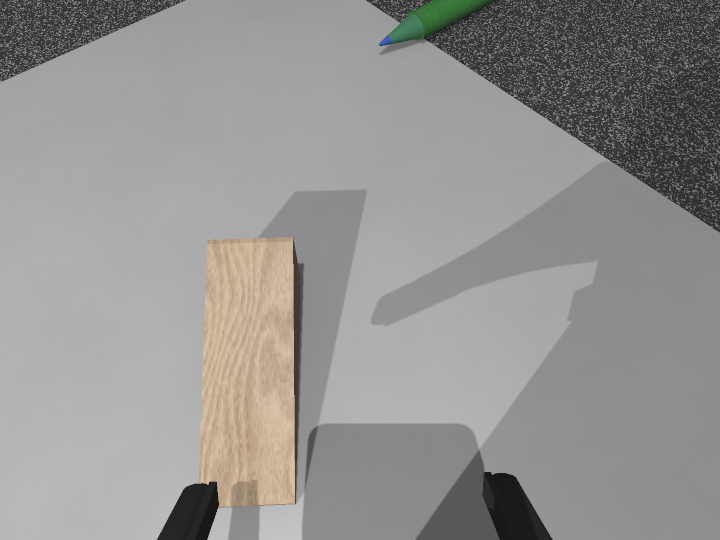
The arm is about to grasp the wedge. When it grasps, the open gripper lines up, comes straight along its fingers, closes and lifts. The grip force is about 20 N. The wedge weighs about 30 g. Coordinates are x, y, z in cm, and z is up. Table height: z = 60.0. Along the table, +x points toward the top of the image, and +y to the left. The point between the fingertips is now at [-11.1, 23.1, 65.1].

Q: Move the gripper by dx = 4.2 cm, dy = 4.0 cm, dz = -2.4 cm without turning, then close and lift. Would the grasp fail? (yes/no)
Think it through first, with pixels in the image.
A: Open fingertips: [134, 365] and [334, 359]
Their height above the table: 2.7 cm
Way in: clear.
Between the pads: nothing. They close 1.0 cm short of it.
Answer: yes

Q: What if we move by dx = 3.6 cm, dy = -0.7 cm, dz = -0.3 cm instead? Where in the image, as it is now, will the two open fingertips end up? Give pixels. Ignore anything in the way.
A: [263, 363] and [489, 356]
